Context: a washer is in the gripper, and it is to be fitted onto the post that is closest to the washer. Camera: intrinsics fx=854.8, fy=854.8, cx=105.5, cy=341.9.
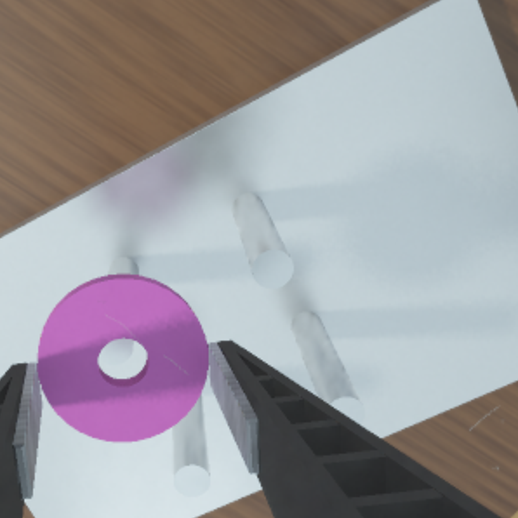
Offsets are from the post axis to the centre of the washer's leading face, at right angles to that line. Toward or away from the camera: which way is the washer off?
Toward the camera

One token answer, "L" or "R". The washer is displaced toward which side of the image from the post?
R

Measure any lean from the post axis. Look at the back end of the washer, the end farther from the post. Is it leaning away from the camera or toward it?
Toward it

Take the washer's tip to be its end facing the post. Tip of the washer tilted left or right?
Left

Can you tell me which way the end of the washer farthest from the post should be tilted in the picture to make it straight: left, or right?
Left

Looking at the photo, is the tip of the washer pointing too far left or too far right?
It's pointing too far left.
